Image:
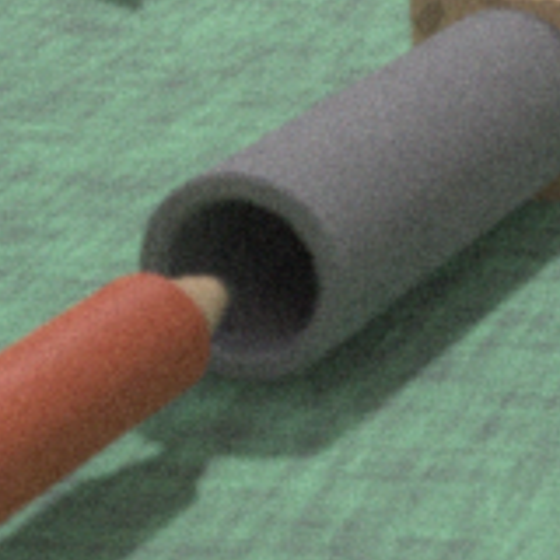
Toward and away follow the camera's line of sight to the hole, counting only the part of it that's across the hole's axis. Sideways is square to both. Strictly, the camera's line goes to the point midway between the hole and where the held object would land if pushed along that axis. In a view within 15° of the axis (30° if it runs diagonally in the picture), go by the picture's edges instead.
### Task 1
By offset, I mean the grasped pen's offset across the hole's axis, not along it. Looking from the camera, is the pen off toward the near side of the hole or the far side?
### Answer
Far side
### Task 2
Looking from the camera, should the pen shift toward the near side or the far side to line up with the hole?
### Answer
Near side
